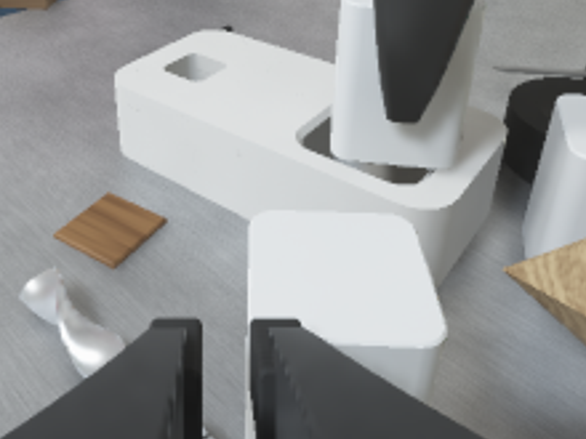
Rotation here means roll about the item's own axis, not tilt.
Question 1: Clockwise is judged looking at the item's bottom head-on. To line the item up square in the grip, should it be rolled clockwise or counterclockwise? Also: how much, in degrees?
0°
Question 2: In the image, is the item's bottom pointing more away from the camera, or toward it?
away
